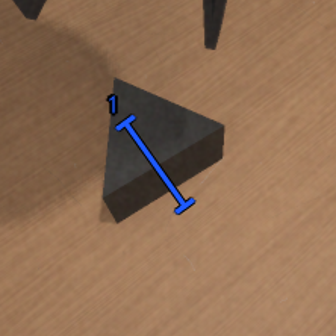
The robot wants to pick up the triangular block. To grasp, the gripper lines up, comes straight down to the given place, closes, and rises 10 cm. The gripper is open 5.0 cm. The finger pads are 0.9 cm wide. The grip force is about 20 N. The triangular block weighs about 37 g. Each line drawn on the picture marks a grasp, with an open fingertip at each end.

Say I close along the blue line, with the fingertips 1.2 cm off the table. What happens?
A finger hits the triangular block on the way in.
